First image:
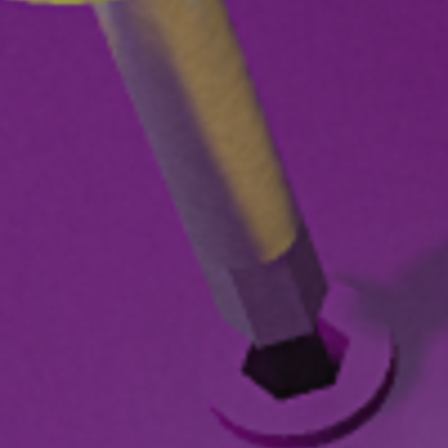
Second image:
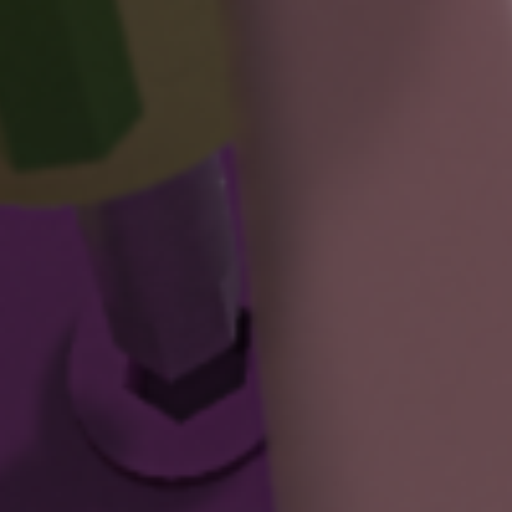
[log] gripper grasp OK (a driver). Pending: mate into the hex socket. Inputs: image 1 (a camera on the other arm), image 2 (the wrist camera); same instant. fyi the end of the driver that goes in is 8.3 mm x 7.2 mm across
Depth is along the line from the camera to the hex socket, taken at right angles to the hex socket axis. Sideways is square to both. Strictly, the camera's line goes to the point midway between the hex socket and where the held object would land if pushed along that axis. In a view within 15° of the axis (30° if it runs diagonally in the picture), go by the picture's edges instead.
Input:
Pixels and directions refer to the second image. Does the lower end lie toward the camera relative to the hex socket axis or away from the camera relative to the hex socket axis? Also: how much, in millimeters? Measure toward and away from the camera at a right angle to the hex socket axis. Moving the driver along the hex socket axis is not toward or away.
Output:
0.0 mm
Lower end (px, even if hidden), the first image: (277, 307)
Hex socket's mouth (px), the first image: (295, 355)
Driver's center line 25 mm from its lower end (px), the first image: (191, 83)
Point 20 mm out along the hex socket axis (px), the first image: (231, 188)
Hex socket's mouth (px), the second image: (189, 350)
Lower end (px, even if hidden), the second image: (179, 314)
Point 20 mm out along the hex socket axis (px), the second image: (156, 221)
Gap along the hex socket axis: 6.0 mm
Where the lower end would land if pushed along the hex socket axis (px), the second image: (189, 350)
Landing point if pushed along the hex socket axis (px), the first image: (295, 355)
